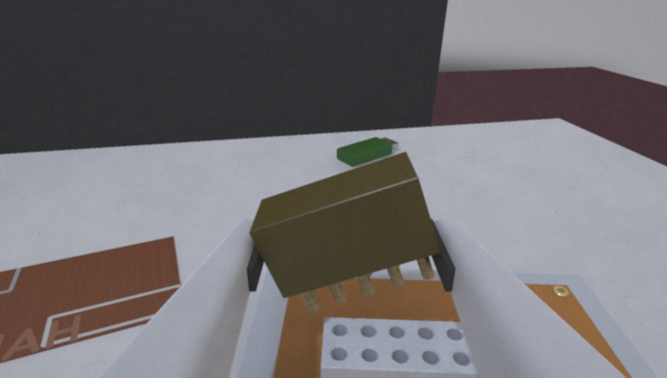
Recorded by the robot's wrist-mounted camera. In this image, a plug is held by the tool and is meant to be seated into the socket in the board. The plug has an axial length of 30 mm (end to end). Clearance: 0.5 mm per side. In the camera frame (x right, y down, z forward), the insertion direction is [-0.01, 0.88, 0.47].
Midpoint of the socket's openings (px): [398, 342]
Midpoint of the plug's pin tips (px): [368, 282]
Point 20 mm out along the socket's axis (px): [405, 285]
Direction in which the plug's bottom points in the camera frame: [0.34, 0.85, 0.40]
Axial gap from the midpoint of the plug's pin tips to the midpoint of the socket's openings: 12.8 mm
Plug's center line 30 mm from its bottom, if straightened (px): [375, 186]
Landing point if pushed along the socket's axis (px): [366, 316]
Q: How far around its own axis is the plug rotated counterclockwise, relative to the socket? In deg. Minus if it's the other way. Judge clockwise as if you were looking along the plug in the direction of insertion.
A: 2
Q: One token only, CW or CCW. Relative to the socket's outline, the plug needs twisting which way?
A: CW
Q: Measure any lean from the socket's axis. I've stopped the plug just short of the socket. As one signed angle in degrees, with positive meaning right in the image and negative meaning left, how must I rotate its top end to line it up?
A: 21°
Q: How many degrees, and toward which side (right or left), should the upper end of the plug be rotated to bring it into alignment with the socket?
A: 21° to the right
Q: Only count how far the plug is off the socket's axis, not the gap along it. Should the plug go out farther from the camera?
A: No
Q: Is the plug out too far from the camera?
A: Yes
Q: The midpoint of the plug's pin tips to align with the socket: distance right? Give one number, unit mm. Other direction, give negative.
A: 9.6
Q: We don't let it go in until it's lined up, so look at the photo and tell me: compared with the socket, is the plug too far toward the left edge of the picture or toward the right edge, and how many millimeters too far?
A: Toward the left edge, 9.6 mm
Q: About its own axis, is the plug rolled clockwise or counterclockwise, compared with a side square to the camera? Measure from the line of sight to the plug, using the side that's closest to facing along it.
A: Clockwise
